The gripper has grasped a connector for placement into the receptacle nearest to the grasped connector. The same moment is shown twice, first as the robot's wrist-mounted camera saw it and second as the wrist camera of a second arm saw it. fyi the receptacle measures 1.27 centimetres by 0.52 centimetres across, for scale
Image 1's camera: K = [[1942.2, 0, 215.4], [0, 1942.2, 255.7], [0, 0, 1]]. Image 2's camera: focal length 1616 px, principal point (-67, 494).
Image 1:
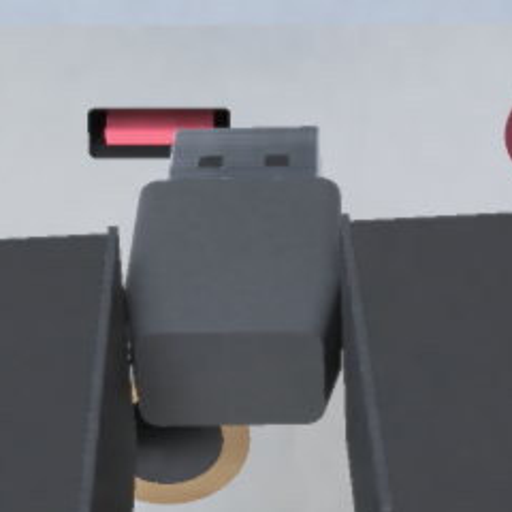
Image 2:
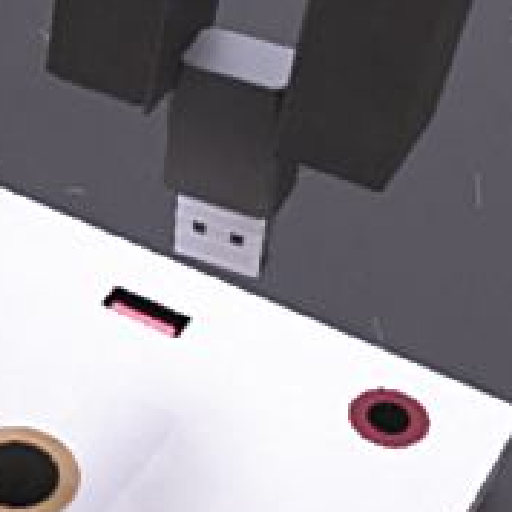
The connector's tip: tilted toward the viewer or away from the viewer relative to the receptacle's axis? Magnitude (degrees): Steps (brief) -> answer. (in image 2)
If it were straight, the connector would be seen about 47° from end-on
It's seen about 48° from end-on
Its tail end leans 48 - 47 = 1° away from the viewer, so its tip points toward the viewer
=> 1° toward

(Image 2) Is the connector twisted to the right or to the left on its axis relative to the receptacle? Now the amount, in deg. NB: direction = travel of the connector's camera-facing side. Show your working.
Across its tip, its midline runs from (180, 242) to (263, 269)
Matched to the receptacle, that would run from (181, 240) to (262, 270)
So it's rolled about 3° to the right
=> 3° right

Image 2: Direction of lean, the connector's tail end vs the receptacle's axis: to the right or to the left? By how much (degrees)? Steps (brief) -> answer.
Tip at (221, 255)
30 mm back along its center line: (242, 68)
If it were straight, that would be at (255, 73)
The difference has a component of 13.5 px to the left
At about 8.47 px/mm, that's 13.5 / 8.47 = 1.6 mm
Its tail end leans asin(1.6 / 30) = 3° that way, so its tip points to the right
=> 3° left
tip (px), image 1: (247, 149)
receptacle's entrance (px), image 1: (159, 133)
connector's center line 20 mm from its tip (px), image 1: (237, 285)
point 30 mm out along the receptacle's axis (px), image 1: (151, 329)
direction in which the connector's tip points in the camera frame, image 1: [0.05, -0.55, 0.83]
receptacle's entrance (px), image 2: (146, 311)
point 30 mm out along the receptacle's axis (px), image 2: (169, 143)
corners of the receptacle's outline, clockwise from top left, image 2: (115, 282), (195, 317), (178, 340), (97, 304)
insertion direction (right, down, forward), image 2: [0.01, 0.61, 0.79]
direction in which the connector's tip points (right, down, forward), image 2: [0.05, 0.64, 0.77]
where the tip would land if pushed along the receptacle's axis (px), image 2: (210, 312)
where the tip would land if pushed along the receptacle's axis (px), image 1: (245, 86)

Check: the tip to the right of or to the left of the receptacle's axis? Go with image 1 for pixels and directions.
right
